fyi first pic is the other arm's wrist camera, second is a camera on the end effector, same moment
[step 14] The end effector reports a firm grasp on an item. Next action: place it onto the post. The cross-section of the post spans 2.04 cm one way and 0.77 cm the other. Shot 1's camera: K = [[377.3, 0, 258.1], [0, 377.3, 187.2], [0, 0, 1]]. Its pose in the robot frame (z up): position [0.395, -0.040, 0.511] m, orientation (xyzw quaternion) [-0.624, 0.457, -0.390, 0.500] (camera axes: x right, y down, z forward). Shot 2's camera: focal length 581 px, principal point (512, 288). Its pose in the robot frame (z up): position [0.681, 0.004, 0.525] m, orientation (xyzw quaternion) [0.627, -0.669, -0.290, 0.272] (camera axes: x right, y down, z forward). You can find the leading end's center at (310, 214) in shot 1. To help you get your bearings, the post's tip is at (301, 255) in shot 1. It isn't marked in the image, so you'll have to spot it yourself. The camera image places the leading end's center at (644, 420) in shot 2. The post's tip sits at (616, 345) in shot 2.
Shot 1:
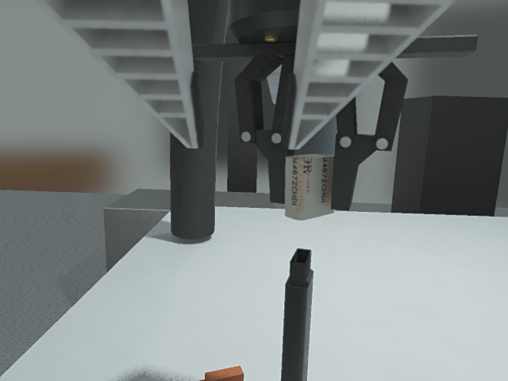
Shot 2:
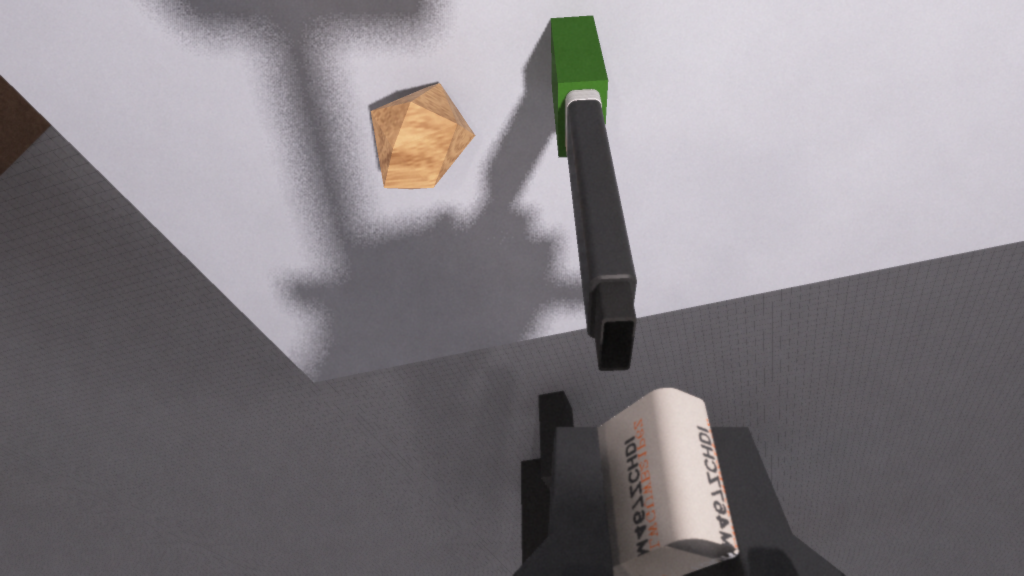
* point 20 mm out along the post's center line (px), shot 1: (303, 216)
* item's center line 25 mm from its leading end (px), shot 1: (311, 162)
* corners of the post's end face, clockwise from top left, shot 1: (297, 247), (312, 249), (305, 264), (289, 262)
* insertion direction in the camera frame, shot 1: [-0.03, 0.98, 0.20]
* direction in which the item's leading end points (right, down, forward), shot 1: [0.00, 0.98, 0.20]
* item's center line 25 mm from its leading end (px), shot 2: (662, 545)
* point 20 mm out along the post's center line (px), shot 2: (628, 421)
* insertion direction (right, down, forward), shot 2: [0.00, -0.73, 0.68]
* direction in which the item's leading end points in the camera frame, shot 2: [0.03, -0.74, 0.68]
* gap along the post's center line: 21.0 mm
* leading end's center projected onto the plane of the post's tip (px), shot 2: (629, 340)
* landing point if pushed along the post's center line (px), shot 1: (307, 255)
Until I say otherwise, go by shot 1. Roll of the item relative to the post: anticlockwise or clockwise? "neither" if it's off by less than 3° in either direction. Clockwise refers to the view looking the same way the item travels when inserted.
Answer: clockwise
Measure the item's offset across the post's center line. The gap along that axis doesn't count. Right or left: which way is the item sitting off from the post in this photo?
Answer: right
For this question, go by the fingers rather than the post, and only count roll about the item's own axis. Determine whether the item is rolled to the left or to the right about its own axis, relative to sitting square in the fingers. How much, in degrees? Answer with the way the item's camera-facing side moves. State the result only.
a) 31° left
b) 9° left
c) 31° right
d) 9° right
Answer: a
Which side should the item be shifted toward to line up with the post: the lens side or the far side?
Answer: the lens side
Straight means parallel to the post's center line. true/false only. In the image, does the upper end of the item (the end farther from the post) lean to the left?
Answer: true
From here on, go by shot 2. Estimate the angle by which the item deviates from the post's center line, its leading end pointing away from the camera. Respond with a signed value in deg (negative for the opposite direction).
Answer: 0
